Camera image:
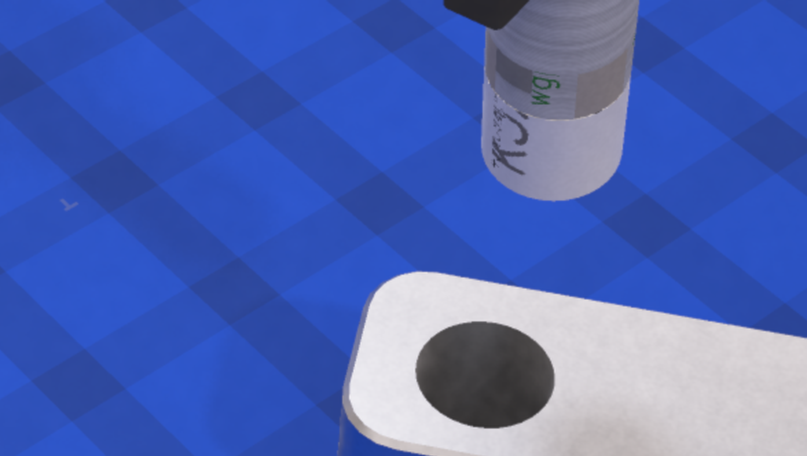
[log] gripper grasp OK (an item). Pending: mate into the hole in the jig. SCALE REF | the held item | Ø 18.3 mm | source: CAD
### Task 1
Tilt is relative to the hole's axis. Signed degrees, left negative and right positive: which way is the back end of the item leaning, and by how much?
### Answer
-3°
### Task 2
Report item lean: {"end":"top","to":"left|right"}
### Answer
{"end":"top","to":"left"}
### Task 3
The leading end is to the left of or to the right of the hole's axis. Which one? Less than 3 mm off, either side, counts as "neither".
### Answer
Right
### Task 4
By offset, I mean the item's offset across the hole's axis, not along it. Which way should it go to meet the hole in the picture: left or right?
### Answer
Left
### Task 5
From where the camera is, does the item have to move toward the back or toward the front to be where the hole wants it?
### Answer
front
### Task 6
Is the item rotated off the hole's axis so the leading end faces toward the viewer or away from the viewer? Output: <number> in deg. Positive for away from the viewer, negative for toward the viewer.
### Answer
7
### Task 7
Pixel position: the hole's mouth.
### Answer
(485,373)
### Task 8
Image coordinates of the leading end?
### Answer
(551,147)
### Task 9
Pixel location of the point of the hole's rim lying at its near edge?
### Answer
(476,427)
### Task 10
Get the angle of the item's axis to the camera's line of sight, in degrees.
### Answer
39°
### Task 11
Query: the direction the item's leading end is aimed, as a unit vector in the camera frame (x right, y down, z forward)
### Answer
[0.04, 0.57, 0.82]
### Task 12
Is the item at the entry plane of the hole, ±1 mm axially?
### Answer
No
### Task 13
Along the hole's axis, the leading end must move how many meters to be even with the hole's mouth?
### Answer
0.0378 m
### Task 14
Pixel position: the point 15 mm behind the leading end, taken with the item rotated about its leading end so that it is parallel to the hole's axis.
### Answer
(565,62)
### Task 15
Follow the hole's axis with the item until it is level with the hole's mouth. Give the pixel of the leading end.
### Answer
(520,336)
